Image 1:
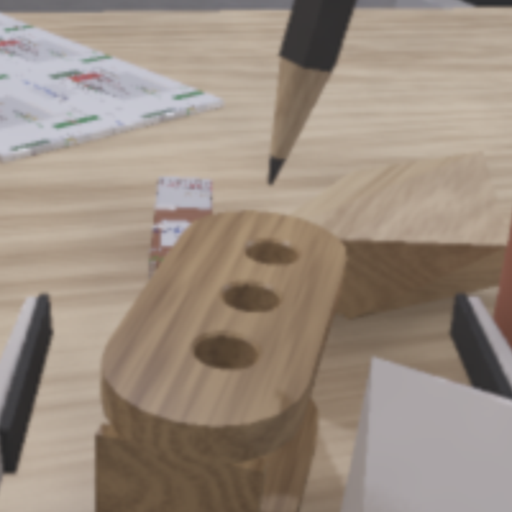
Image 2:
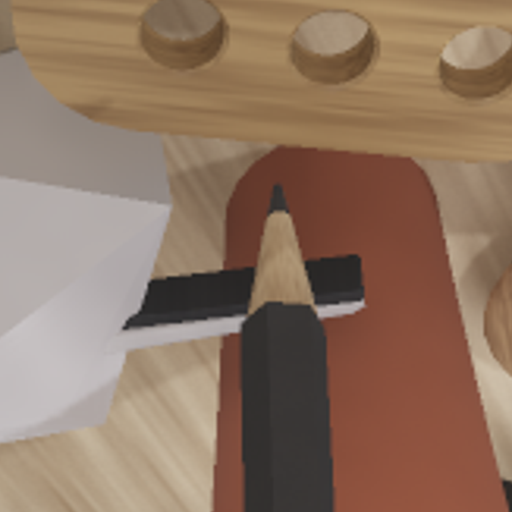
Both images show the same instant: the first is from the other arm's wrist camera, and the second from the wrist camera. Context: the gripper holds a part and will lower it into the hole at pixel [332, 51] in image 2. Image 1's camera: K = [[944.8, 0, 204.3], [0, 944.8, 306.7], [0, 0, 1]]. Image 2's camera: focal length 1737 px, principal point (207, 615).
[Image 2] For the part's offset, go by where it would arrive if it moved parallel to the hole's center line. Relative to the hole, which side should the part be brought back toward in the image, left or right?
Right
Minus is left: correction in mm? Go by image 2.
8 mm
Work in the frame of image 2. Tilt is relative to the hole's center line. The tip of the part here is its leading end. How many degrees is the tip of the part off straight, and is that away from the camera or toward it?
9.7°, toward the camera
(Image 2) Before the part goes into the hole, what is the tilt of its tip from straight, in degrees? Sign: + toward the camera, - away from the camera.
+9.7°
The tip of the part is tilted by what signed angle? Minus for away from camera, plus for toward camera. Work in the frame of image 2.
+9.7°
